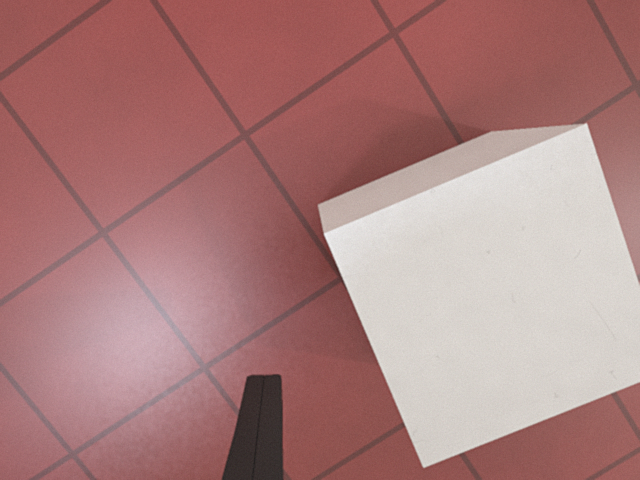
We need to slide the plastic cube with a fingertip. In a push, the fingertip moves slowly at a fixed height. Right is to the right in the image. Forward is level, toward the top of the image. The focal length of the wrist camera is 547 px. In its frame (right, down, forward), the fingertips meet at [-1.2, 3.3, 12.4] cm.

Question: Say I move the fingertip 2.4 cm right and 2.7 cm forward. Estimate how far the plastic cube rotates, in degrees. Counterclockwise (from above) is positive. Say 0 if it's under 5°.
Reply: -14
